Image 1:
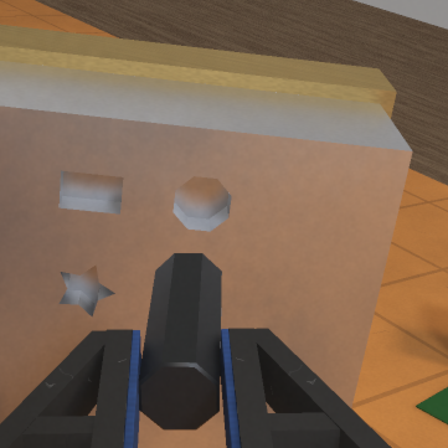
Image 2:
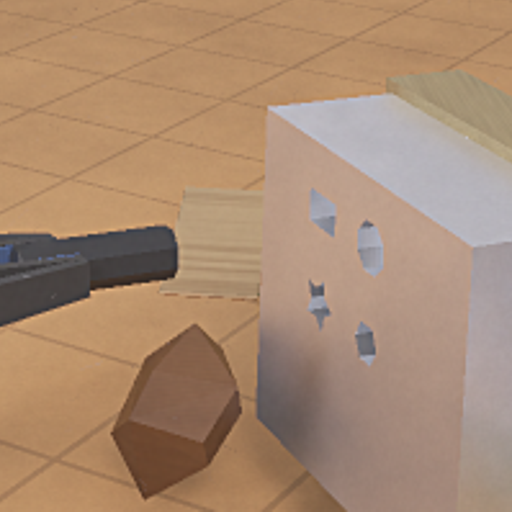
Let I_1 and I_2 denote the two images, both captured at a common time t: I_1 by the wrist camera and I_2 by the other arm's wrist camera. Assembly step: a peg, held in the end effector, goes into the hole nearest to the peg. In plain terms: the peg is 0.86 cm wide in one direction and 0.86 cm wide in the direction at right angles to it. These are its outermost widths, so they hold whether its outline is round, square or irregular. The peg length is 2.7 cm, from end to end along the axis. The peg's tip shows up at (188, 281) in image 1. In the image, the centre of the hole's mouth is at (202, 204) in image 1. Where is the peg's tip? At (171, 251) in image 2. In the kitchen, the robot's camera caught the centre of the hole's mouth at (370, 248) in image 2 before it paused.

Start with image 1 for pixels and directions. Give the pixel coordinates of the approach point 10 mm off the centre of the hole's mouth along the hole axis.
(203, 227)
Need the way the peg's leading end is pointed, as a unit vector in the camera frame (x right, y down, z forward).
[0.03, -0.51, 0.86]
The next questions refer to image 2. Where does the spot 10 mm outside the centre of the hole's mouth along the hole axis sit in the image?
(320, 255)
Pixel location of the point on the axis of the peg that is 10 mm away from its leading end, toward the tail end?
(115, 259)
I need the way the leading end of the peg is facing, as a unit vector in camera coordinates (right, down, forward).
[0.93, -0.06, 0.36]
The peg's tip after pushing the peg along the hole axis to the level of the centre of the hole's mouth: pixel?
(362, 224)
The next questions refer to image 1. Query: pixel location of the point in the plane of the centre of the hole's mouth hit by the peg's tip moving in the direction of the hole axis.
(185, 183)
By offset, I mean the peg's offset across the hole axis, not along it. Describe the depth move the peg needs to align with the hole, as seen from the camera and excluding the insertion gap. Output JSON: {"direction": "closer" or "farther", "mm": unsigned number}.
{"direction": "farther", "mm": 4}
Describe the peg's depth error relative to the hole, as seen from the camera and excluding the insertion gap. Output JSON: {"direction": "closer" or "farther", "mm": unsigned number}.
{"direction": "closer", "mm": 4}
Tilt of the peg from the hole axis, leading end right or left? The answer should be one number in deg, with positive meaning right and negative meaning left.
3
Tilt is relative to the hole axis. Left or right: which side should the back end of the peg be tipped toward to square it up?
Right
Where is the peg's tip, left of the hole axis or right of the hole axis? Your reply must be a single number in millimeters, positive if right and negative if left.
-3
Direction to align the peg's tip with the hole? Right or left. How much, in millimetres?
right, 3 mm
